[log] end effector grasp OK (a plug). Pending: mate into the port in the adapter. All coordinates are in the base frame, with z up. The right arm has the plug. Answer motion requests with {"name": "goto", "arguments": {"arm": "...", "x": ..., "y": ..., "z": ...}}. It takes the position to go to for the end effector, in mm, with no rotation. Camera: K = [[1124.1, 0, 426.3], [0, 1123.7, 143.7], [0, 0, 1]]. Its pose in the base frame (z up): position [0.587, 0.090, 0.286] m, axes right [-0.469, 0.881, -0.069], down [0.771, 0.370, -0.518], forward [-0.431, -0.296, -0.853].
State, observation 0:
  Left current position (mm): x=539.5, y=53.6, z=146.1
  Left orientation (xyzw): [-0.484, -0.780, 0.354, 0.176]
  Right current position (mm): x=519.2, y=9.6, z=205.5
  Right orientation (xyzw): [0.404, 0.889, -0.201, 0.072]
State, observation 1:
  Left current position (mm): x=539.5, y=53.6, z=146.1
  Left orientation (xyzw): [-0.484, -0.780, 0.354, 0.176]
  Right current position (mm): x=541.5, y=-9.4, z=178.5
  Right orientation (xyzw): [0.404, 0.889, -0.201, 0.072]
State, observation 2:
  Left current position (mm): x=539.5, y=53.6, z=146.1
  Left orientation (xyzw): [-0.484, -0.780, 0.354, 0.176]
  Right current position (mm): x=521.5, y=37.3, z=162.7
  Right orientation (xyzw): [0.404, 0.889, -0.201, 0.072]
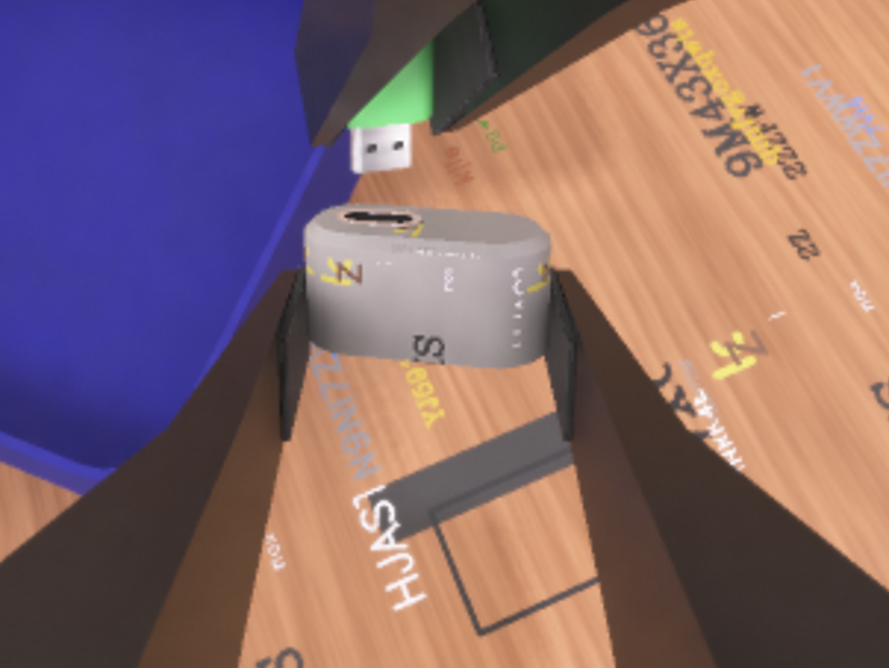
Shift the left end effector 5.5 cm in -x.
{"name": "goto", "arguments": {"arm": "left", "x": 484.5, "y": 53.6, "z": 146.1}}
